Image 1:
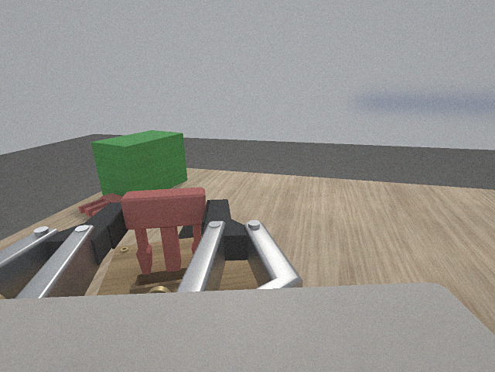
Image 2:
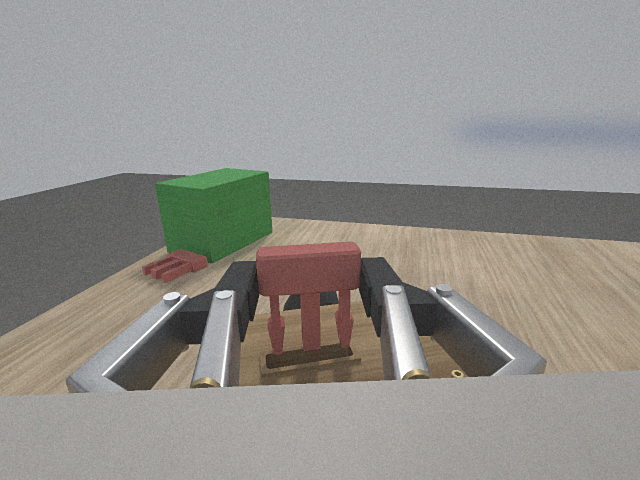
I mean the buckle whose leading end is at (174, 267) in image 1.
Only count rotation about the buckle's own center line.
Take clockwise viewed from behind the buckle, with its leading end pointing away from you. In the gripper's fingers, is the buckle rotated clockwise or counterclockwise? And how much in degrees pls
5° counterclockwise
